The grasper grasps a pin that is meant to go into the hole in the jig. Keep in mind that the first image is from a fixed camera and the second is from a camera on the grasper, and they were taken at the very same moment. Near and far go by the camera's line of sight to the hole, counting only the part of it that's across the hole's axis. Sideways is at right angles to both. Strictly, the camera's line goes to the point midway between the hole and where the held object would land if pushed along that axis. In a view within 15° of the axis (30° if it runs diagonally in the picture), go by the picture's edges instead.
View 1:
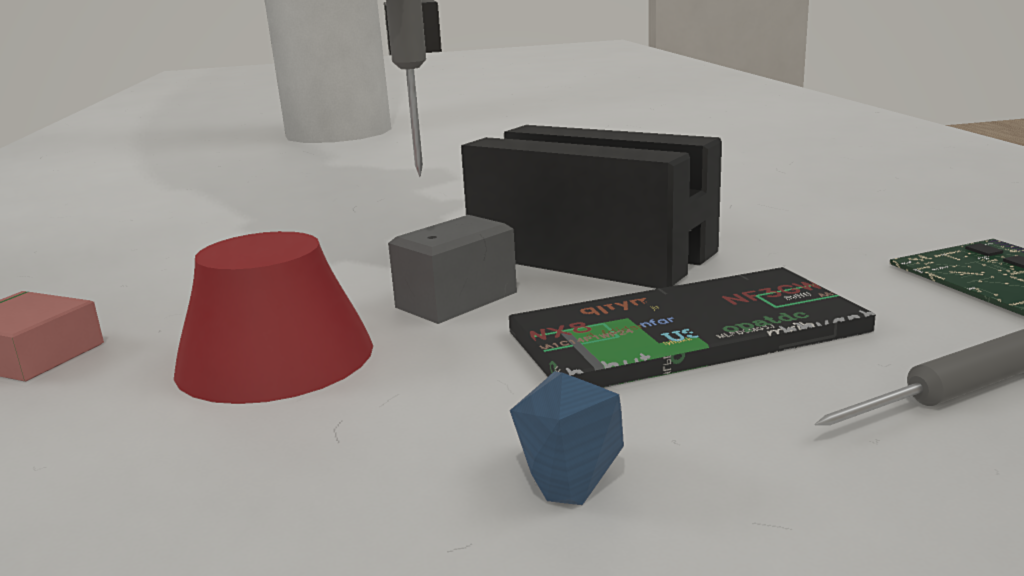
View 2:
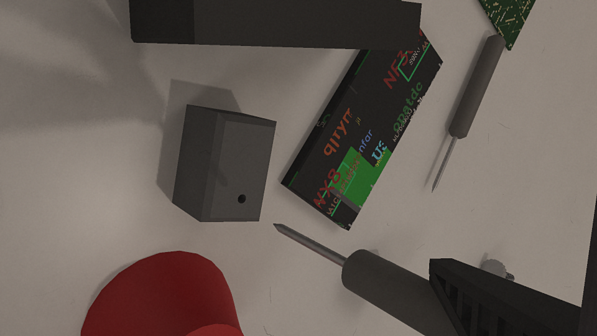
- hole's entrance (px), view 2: (241, 198)
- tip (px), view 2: (273, 224)
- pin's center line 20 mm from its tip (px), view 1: (413, 105)
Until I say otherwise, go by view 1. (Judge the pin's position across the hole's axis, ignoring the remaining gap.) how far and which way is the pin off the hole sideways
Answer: 2 mm left
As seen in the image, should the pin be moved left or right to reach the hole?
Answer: Right
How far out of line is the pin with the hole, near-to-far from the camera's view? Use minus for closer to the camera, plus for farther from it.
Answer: -1 mm
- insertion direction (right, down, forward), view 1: [0.05, 0.93, 0.35]
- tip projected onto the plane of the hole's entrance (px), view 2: (239, 205)
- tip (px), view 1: (419, 177)
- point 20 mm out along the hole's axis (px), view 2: (280, 218)
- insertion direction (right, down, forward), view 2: [-0.61, -0.21, 0.77]
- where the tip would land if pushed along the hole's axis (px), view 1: (425, 238)
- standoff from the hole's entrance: 18 mm
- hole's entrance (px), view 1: (432, 237)
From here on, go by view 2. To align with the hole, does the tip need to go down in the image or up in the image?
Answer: up
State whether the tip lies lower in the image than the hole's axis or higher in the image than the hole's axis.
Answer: lower
